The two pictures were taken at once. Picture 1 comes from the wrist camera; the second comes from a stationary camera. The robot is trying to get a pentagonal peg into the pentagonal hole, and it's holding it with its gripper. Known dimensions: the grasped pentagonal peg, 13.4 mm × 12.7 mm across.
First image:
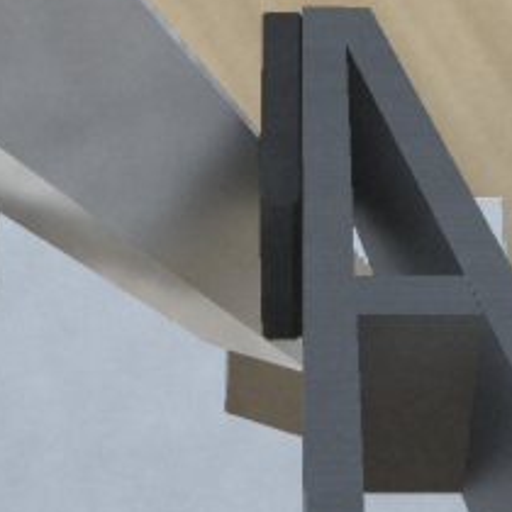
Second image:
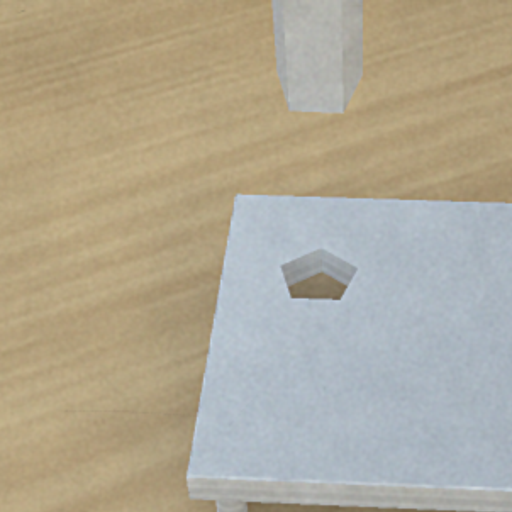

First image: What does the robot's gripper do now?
Swing the pentagonal peg's back end 13° to the right, pivoting on its tip. Move the pentagonal peg 0.0011 m toward the top of the picture. Then push it straight in.
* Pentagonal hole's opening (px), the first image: (286, 367)
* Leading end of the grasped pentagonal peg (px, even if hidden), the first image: (285, 285)
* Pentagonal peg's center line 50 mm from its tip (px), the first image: (42, 69)
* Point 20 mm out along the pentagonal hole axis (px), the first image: (285, 325)
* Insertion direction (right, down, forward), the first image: [0.00, 0.30, 0.96]
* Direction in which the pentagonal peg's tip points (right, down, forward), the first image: [0.22, 0.27, 0.94]
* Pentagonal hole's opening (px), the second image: (318, 275)
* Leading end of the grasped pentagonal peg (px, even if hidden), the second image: (318, 85)
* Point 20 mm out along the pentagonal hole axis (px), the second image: (315, 186)
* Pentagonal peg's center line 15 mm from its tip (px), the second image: (316, 15)
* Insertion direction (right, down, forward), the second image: [0.01, 0.67, 0.75]
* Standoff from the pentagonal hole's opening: 0.0403 m
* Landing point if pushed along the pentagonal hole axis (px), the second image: (324, 275)
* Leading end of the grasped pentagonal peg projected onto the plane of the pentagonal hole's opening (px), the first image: (286, 379)
